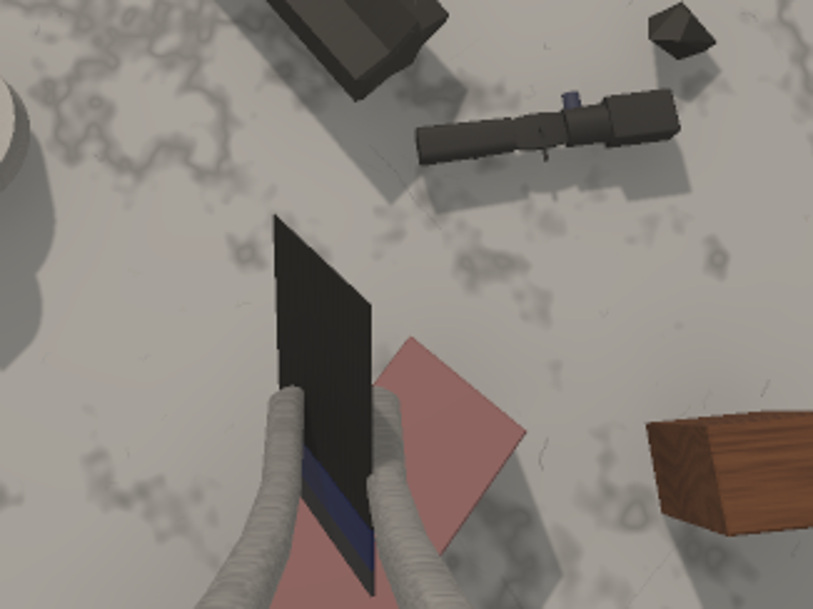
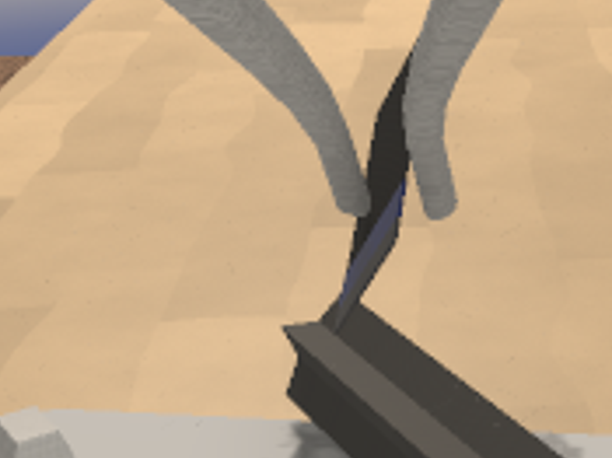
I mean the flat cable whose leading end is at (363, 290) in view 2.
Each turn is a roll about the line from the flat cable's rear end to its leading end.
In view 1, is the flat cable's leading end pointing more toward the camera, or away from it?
away

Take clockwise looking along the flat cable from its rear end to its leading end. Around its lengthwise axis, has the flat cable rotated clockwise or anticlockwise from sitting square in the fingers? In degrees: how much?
anticlockwise, 27 deg
